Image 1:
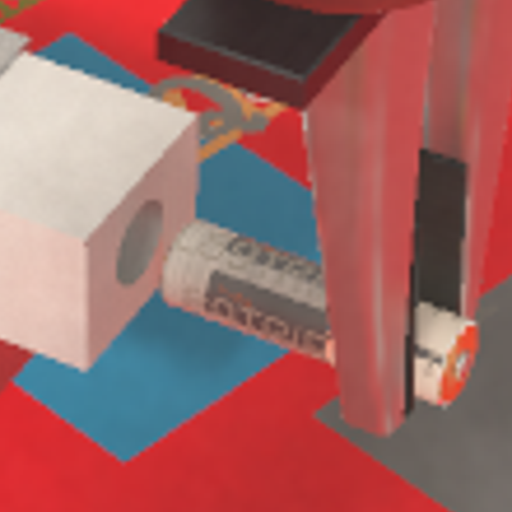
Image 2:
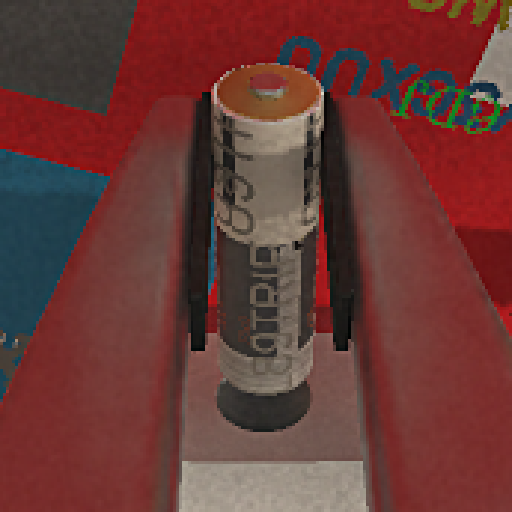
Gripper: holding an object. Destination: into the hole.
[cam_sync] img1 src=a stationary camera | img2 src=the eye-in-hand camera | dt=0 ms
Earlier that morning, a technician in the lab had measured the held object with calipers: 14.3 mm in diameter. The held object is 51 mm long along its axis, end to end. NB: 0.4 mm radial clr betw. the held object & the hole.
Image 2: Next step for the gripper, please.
It's lined up and straight, so guide it straight in.
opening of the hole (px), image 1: (140, 243)
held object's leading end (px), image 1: (181, 260)
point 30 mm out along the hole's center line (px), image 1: (304, 304)
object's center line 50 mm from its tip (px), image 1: (459, 364)
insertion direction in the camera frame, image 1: [-0.91, -0.30, 0.27]
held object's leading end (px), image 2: (265, 362)
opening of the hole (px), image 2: (263, 396)
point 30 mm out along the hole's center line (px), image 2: (264, 256)
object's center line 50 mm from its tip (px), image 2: (267, 90)
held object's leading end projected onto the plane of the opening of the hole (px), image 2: (265, 395)
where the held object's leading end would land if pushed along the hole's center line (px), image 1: (139, 244)
